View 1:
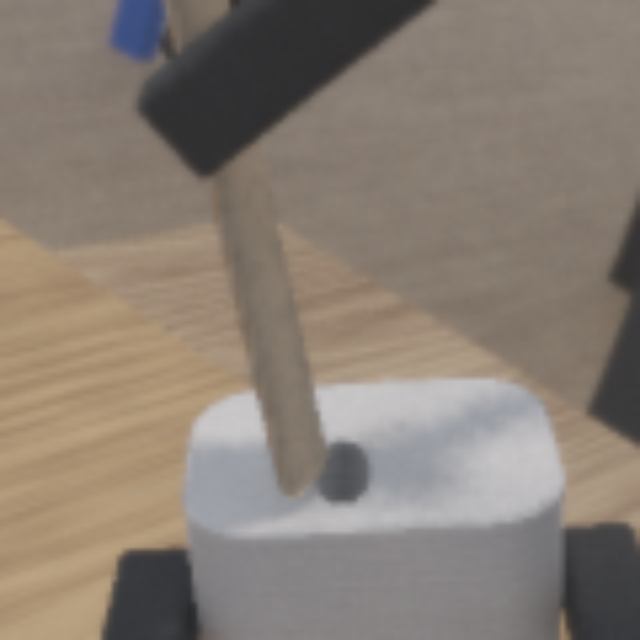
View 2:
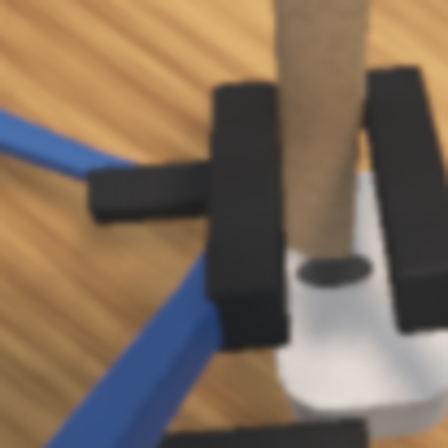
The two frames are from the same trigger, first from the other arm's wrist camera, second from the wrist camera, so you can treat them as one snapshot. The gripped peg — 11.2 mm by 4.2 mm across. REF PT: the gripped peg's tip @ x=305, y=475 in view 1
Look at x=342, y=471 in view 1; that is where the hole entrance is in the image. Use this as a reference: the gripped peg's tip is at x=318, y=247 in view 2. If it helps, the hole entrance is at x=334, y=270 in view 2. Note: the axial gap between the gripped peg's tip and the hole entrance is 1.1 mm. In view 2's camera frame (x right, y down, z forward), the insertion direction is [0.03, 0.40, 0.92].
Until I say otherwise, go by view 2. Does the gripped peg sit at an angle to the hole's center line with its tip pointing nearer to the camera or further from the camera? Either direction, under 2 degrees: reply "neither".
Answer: nearer

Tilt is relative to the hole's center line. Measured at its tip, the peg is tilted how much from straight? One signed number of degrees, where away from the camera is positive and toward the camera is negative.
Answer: -8°

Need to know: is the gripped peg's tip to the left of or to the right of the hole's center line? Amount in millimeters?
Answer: left, 2.1 mm

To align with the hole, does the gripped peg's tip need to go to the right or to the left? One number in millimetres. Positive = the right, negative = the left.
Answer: 2.1

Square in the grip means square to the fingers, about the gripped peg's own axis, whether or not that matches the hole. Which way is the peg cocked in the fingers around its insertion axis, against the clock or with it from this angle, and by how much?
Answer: With the clock, 14°

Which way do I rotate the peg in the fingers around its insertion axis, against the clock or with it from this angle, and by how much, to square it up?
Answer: Against the clock, 14°

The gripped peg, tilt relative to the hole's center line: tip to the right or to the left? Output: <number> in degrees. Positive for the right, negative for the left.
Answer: -3

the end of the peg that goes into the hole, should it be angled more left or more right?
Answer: right

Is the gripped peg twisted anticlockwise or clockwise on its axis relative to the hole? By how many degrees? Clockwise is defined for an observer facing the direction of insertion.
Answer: clockwise, 14 degrees

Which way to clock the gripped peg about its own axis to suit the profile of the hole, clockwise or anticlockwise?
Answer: anticlockwise

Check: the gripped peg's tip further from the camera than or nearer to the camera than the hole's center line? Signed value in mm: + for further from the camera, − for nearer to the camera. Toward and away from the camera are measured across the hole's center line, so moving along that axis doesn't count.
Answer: 3.7

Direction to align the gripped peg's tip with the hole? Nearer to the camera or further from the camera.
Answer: nearer
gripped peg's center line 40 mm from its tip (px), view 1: x=216, y=89
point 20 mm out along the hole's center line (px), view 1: x=330, y=291
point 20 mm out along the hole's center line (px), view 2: x=330, y=233
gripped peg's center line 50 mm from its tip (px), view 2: x=320, y=81
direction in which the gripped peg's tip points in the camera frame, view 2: [-0.02, 0.52, 0.86]
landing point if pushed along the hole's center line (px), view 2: x=319, y=249
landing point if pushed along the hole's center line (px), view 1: x=305, y=484

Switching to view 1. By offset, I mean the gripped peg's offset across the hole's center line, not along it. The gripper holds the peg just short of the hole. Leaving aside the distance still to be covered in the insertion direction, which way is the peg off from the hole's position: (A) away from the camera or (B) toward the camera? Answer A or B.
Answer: B

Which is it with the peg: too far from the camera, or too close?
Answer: Too close to the camera, 2.0 mm.

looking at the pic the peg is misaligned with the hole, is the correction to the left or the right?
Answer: to the right

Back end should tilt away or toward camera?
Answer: toward
